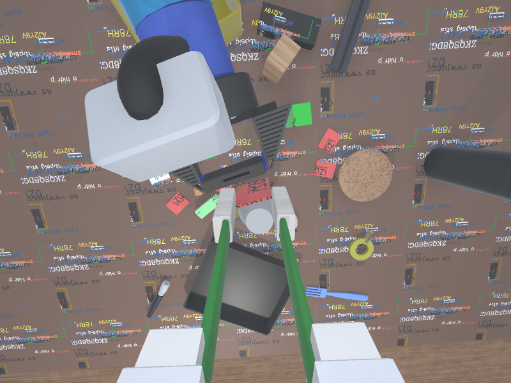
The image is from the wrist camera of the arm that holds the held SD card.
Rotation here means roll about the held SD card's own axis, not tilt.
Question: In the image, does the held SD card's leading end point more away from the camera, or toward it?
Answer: Away

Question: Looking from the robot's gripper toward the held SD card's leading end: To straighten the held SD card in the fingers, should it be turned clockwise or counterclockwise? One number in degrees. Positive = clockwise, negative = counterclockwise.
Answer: 16

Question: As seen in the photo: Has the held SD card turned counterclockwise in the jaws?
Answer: Yes
